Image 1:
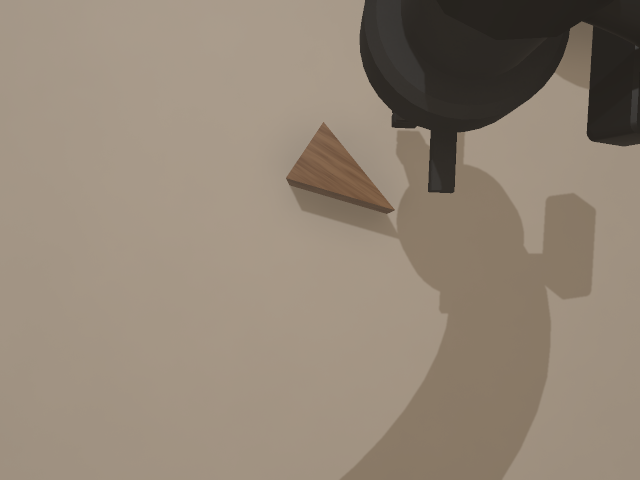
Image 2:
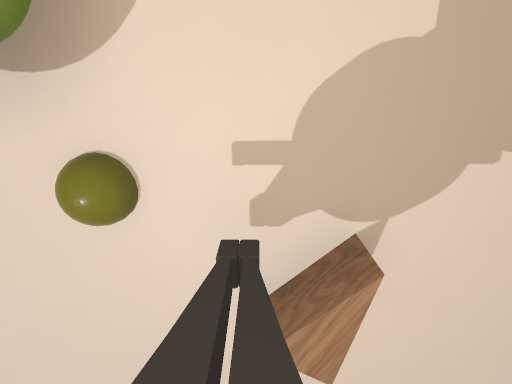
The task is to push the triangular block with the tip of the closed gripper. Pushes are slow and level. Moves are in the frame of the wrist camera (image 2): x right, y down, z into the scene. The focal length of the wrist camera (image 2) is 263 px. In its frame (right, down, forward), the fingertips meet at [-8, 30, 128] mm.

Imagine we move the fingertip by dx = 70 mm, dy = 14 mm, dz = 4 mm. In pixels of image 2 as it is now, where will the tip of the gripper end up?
[380, 281]

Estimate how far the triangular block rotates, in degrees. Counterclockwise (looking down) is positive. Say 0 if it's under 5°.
-25

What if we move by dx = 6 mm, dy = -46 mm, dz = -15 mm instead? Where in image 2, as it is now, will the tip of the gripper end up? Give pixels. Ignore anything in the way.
[251, 155]

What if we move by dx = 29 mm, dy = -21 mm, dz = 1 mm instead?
[300, 210]

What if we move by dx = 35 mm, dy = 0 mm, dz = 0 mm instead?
[312, 254]
